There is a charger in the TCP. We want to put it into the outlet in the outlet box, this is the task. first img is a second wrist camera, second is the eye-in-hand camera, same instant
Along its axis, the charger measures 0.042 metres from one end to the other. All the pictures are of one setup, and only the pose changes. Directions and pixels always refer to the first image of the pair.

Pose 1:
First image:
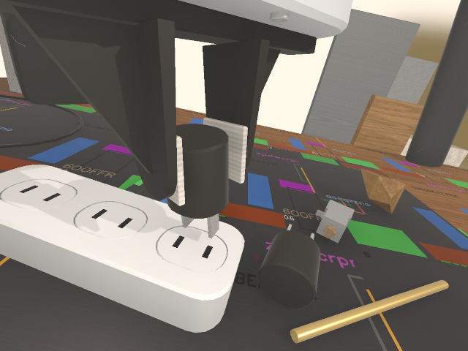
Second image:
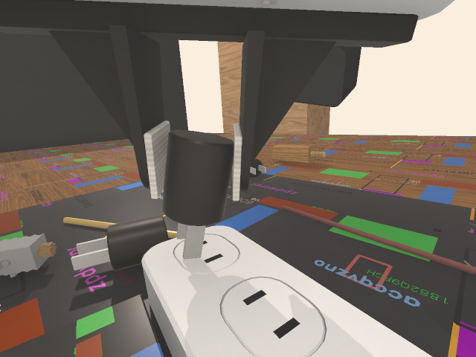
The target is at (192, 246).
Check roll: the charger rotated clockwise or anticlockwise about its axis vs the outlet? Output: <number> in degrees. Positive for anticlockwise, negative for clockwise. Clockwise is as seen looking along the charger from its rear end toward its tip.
-11
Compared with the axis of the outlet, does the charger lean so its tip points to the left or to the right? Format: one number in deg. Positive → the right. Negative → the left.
11
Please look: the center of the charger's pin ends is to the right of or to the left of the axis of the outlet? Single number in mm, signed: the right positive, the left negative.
2.1
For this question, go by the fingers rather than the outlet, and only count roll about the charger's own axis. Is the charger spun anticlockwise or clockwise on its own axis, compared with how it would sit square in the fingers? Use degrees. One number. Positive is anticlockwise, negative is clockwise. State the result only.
21
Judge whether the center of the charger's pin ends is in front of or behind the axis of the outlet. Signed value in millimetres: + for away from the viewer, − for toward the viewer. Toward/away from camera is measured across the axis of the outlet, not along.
6.8
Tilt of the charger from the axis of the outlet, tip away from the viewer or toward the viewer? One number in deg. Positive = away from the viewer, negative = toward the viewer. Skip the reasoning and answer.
8
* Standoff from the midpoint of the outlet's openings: 4.3 mm

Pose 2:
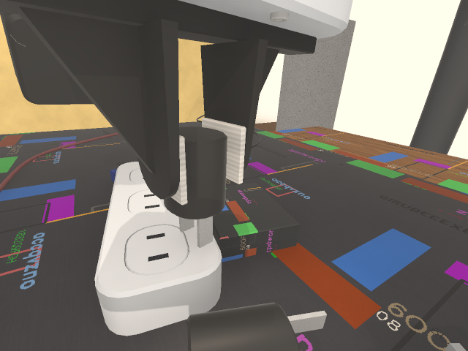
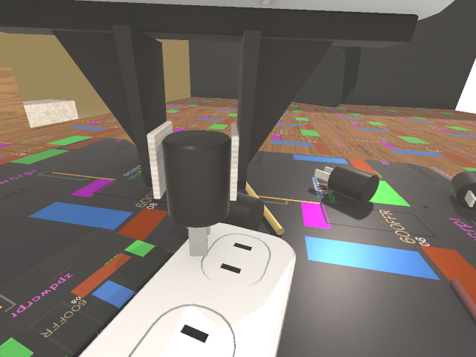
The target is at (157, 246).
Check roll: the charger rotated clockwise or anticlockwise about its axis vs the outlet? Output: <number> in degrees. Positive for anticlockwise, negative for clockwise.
22
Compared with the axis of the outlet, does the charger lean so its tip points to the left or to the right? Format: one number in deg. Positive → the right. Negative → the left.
0
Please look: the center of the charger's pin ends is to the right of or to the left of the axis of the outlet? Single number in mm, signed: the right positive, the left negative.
15.2
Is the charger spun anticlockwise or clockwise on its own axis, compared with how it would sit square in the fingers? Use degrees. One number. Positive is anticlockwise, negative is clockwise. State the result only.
0
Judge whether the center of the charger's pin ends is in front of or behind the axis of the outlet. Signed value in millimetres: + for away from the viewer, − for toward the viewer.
1.7
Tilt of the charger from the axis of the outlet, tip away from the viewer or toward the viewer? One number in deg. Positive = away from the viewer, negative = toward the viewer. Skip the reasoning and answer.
0
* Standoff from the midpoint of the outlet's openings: 0.9 mm
